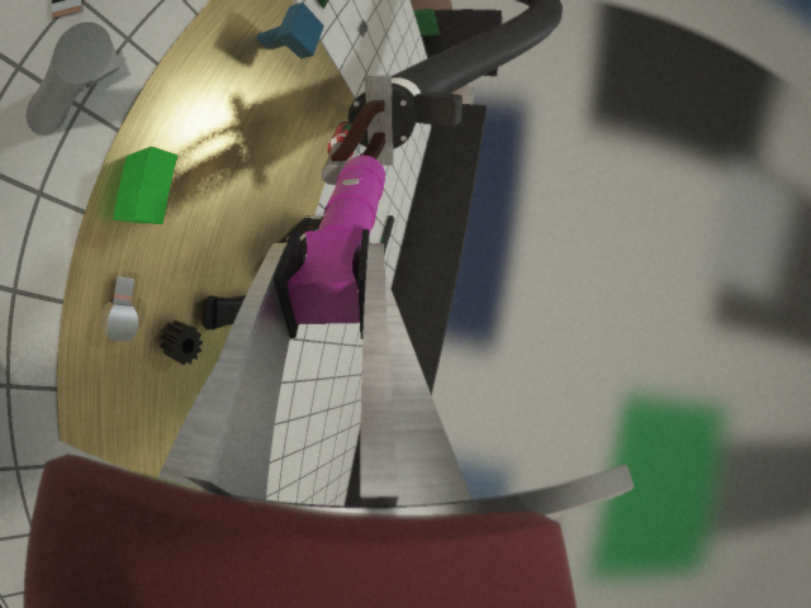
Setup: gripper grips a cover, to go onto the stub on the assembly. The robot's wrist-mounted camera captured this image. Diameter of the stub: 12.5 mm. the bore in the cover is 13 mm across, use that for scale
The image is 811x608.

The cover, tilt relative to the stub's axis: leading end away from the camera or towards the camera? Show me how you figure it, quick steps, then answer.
Leading end at [363, 176]
50 mm back along its center line: [347, 223]
If it were straight, that would be at [360, 222]
The difference has a component of 3.3 px away from the camera
At about 2.28 px/mm, that's 3.3 / 2.28 = 1.4 mm
Its rear end leans asin(1.4 / 50) = 2° that way, so its leading end points towards the camera
Answer: Towards
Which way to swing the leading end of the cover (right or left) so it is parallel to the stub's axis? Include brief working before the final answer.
Leading end at [363, 176]
50 mm back along its center line: [347, 223]
If it were straight, that would be at [360, 222]
The difference has a component of 12.1 px left
At about 2.6 px/mm, that's 12.1 / 2.6 = 4.7 mm
Its rear end leans asin(4.7 / 50) = 5° that way, so its leading end points right
Answer: Left
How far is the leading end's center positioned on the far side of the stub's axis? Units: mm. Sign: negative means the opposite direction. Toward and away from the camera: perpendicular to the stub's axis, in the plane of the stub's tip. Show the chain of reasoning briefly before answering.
Leading end at [363, 176], stub at [332, 175]
Gap along the axis ≈ 11.3 mm
Pushed straight on, it lands at [363, 168]
Its miss has a component of 11.8 px towards the camera
Scale that way ≈ 1.68 px/mm
Offset = 11.8 / 1.68 = 7.0 mm
Answer: -7.0
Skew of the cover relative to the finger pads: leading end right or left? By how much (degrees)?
Right, 4°
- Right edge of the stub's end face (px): [341, 176]
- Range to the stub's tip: 18.2 cm
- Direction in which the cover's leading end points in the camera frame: [-0.01, -0.69, 0.72]
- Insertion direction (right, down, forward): [-0.11, -0.68, 0.72]
